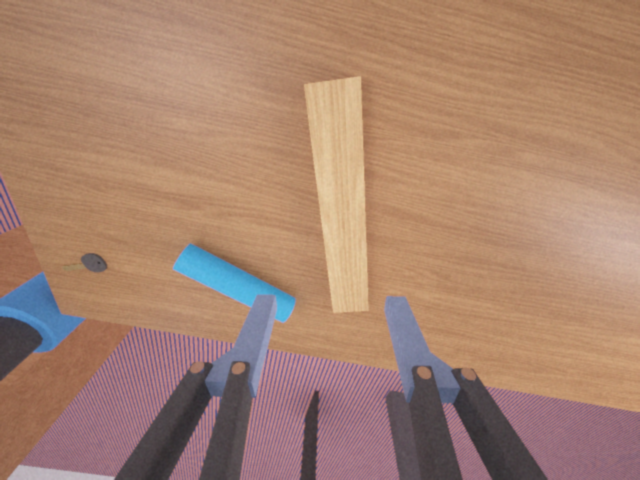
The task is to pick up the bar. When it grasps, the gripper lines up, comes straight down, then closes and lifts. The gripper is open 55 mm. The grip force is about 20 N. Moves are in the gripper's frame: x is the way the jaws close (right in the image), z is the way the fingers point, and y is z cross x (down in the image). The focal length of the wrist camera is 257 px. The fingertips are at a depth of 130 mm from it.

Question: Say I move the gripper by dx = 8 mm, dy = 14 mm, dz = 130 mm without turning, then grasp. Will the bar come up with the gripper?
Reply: Yes
